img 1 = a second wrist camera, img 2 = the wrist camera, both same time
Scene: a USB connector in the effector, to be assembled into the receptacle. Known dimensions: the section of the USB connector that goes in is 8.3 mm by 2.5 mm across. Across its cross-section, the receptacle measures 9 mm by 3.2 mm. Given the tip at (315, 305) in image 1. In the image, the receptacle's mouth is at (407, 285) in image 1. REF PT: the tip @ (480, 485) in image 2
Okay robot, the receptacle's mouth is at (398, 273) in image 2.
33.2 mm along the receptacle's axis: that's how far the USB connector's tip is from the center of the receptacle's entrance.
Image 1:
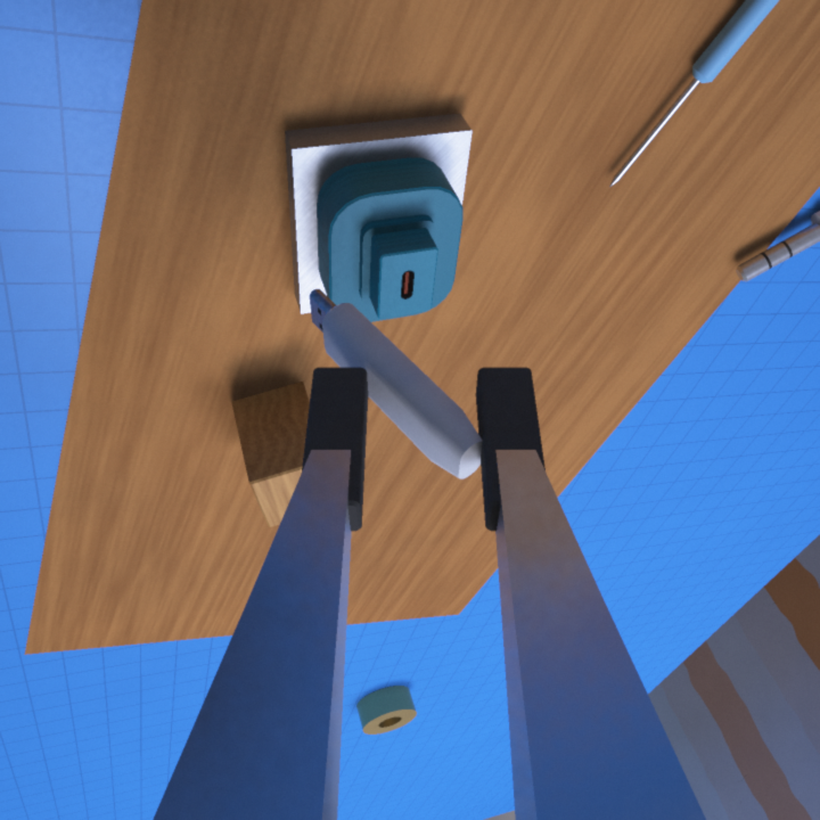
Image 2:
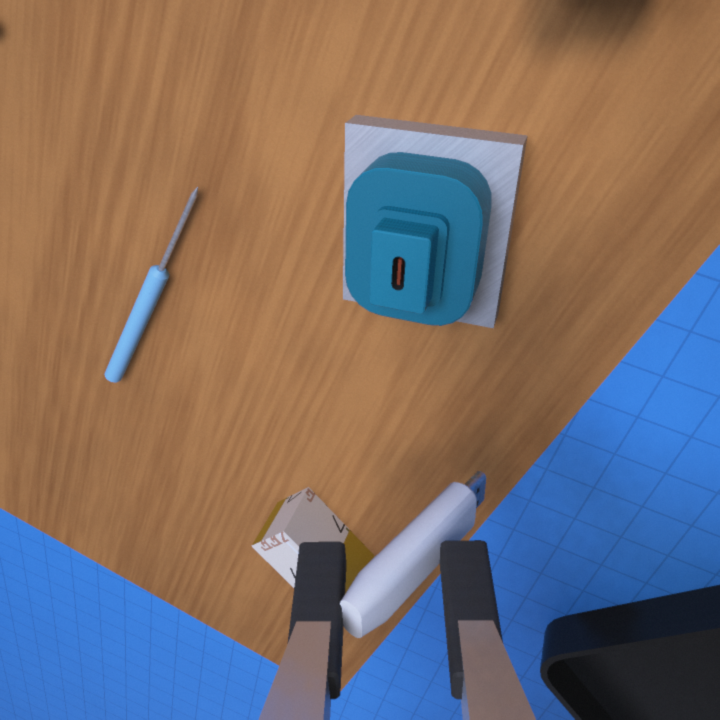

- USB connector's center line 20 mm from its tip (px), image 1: (383, 372)
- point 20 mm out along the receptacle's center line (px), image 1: (433, 341)
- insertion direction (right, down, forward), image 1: [-0.30, -0.73, 0.61]
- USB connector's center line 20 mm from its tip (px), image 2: (426, 542)
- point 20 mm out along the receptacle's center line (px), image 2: (372, 314)
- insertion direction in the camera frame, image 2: [0.32, -0.53, 0.79]
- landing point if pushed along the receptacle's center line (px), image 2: (505, 395)
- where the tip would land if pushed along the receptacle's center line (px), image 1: (279, 199)

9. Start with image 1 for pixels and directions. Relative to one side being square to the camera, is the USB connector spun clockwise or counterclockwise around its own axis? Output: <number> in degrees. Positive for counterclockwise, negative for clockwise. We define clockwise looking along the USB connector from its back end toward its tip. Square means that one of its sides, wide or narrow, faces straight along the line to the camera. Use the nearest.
-27

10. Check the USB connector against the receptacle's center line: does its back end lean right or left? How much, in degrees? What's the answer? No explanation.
20° right

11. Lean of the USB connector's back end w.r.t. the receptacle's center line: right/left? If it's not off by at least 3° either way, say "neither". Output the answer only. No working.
right

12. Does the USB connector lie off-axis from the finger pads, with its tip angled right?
no

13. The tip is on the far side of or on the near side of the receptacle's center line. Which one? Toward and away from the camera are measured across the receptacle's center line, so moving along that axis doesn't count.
near side

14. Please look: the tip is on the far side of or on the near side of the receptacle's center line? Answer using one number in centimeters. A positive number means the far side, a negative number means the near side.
-3.61

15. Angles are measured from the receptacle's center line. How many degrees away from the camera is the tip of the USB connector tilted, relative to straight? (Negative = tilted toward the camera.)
-7°

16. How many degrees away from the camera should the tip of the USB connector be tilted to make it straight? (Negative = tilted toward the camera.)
7°

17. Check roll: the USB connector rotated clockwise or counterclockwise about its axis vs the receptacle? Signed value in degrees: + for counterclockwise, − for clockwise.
4
